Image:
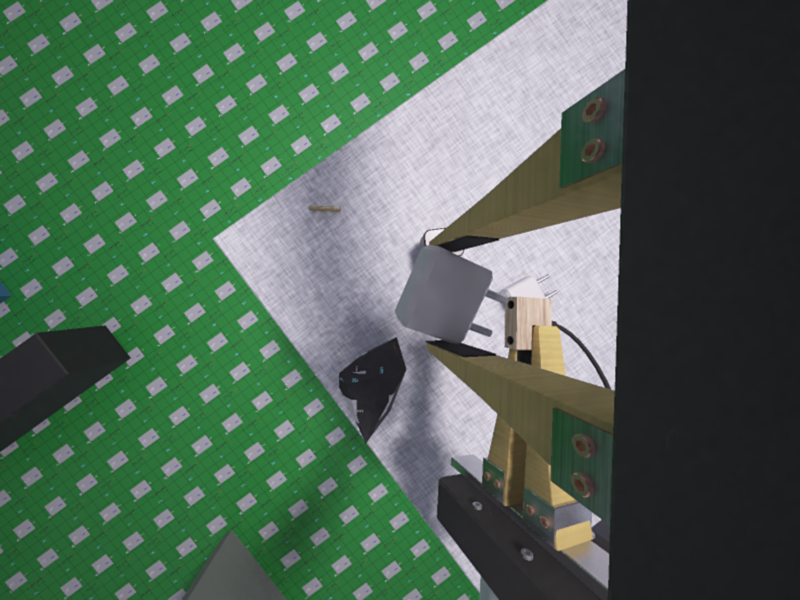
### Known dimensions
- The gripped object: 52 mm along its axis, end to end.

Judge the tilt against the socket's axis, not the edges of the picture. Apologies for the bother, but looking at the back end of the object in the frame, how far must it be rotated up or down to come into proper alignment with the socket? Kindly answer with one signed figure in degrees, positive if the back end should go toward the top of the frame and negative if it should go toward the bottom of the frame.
-16°
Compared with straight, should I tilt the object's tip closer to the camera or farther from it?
Farther from the camera.
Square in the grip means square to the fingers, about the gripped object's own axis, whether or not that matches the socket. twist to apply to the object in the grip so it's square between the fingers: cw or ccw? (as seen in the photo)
ccw
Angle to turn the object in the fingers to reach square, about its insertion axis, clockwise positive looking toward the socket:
-14°
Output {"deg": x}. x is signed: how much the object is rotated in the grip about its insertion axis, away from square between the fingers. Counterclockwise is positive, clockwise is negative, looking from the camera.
{"deg": -14}
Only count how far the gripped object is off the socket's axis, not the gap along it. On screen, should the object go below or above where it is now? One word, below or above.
below
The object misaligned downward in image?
No
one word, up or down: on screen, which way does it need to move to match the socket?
down
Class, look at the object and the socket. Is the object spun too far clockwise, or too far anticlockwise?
clockwise
